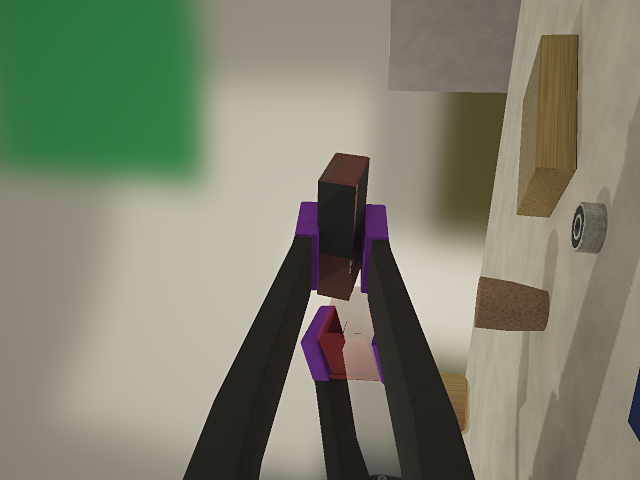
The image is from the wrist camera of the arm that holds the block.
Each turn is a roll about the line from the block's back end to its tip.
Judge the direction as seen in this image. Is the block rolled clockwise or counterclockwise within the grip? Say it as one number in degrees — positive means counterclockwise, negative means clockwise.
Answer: -12.8

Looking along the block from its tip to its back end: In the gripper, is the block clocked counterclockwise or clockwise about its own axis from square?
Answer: counterclockwise

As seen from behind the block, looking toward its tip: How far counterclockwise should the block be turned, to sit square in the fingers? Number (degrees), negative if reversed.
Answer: +12.8

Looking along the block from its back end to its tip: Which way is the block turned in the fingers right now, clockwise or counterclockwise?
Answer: clockwise
